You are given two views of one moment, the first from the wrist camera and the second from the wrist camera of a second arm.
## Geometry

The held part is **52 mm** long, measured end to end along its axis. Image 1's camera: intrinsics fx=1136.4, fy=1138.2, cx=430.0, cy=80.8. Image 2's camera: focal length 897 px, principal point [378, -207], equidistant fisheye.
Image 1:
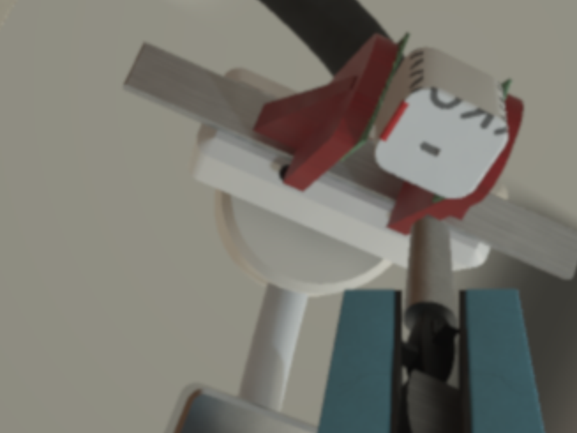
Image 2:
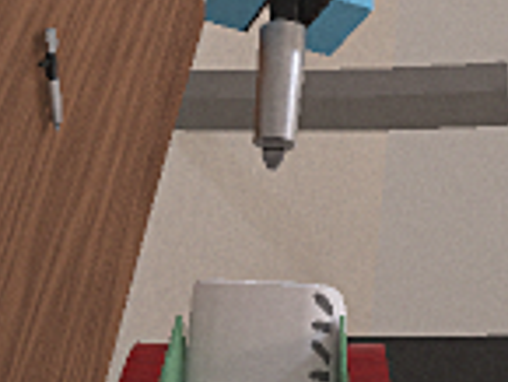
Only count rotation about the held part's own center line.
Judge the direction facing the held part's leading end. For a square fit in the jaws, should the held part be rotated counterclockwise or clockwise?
clockwise
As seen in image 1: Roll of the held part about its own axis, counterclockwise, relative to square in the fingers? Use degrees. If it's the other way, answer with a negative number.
-29
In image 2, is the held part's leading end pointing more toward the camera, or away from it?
toward
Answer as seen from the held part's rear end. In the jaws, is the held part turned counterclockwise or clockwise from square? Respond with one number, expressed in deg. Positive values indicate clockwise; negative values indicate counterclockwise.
29
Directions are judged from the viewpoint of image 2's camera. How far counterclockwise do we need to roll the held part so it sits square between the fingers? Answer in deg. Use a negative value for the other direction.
-29
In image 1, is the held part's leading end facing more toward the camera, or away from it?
away
